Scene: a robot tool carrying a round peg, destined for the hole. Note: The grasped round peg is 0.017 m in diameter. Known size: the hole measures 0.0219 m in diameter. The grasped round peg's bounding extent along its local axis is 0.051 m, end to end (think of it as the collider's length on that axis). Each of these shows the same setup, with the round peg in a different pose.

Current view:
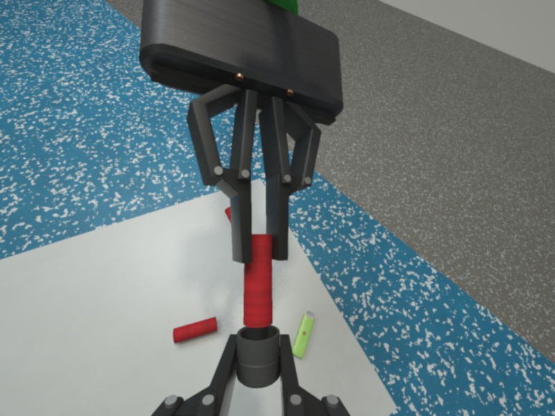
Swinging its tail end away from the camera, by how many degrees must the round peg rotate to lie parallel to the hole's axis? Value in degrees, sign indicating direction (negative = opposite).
-3
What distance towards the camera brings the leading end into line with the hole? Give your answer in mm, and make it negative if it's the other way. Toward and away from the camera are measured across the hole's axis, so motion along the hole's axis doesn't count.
-6.3
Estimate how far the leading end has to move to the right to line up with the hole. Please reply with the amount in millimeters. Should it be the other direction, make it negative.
0.2
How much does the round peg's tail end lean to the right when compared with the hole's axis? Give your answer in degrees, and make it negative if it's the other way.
1
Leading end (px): [258, 322]

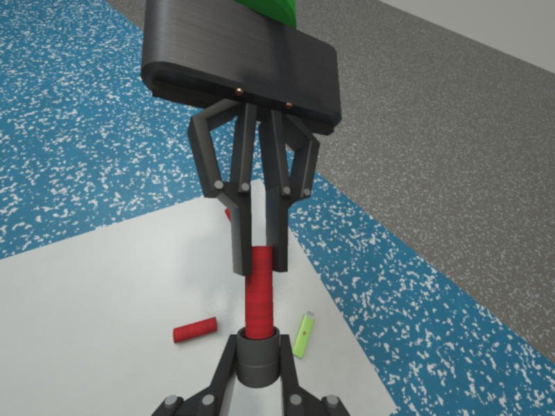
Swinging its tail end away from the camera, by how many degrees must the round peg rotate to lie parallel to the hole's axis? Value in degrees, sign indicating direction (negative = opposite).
0
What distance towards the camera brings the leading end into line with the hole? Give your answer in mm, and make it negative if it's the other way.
-1.9
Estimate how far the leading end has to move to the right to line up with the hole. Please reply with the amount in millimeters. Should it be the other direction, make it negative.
-0.6
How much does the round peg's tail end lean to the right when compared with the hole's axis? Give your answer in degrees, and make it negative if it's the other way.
0
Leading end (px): [259, 332]

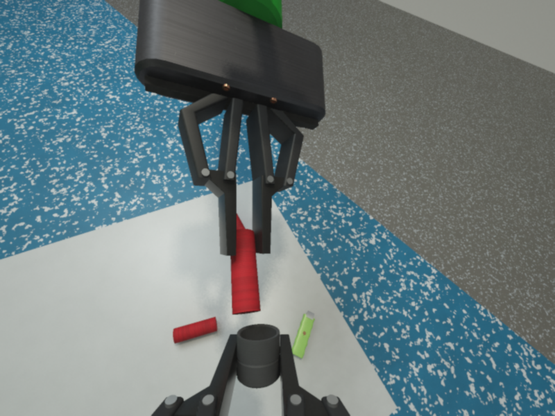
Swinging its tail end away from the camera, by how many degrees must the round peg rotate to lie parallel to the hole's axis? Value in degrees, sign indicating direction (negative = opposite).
-21
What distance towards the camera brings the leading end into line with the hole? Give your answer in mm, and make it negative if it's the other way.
-2.9
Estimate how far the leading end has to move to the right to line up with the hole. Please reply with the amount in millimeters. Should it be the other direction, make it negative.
7.0
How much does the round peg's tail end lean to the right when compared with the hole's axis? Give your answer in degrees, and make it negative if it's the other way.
-4
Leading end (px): [246, 312]

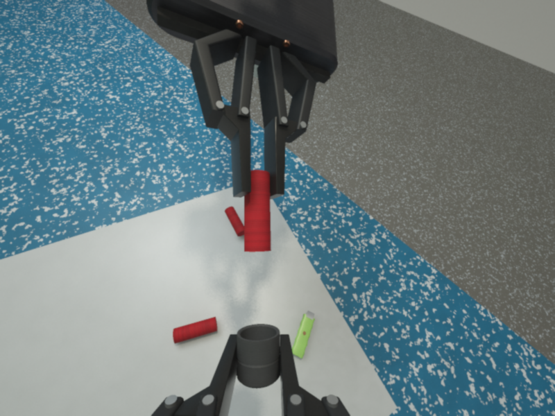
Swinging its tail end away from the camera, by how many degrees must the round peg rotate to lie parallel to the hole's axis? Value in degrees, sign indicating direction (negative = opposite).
0
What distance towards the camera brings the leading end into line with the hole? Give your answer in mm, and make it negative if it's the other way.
0.0
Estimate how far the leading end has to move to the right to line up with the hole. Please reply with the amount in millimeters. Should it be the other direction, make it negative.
0.0
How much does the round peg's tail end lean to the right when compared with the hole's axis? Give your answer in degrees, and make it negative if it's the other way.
0
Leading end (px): [257, 251]

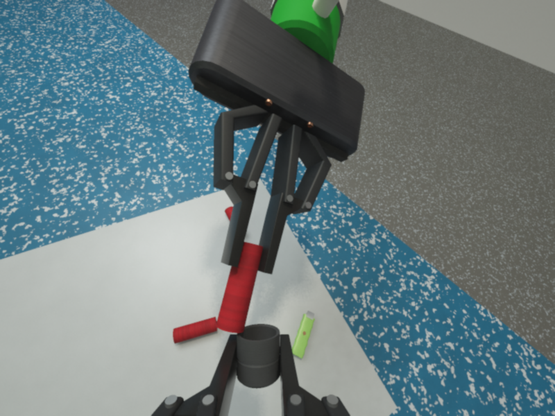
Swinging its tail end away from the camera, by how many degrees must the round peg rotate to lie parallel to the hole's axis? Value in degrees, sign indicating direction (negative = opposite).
-5
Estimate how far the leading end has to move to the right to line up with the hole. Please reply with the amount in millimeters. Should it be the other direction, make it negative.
16.9
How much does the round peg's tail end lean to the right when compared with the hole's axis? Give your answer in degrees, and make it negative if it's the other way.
14
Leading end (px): [230, 327]

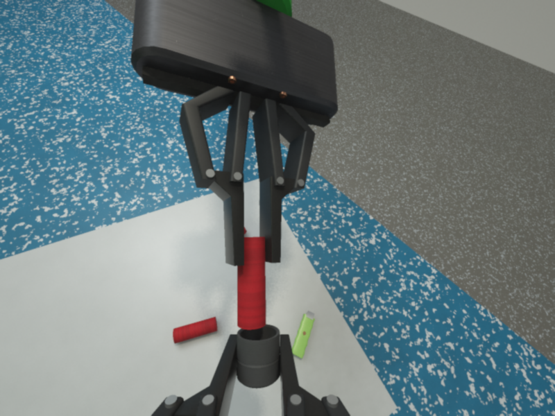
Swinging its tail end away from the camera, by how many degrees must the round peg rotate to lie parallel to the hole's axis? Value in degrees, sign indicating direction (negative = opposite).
0
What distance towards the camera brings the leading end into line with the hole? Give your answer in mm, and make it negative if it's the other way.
-3.7
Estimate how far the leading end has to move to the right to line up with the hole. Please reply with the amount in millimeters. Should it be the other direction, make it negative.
3.9
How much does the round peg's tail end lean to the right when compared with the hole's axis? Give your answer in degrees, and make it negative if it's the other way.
0
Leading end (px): [251, 323]

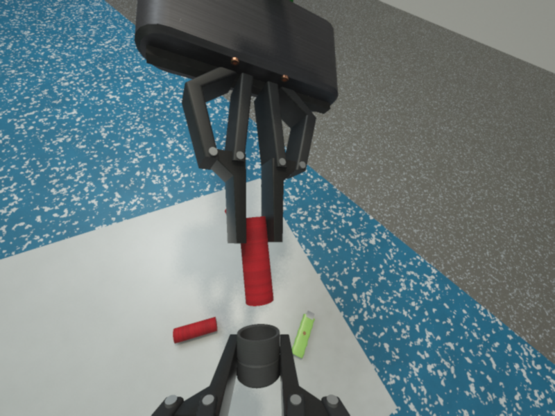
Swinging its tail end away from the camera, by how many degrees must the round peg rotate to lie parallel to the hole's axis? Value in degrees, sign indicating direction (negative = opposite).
2
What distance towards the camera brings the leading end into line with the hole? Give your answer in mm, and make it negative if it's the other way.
-2.4
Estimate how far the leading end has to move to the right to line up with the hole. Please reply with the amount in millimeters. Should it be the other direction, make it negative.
-1.0
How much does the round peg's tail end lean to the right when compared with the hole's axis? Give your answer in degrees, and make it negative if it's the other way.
-5
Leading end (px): [259, 301]

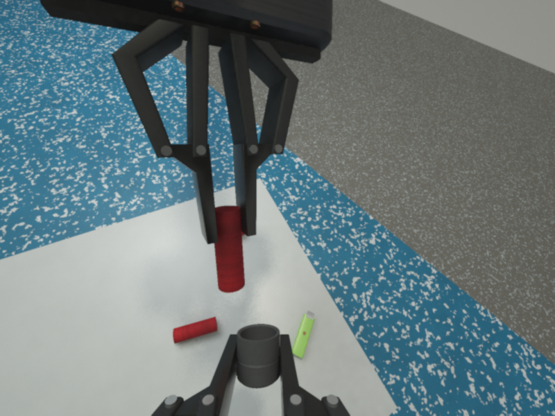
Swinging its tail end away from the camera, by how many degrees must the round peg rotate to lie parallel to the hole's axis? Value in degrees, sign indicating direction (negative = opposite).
21
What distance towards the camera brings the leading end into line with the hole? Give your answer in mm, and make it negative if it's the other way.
7.8
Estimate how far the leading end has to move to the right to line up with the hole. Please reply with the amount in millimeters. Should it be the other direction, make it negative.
16.5
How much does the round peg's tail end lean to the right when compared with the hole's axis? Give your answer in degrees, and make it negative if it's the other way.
-3
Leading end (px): [231, 284]
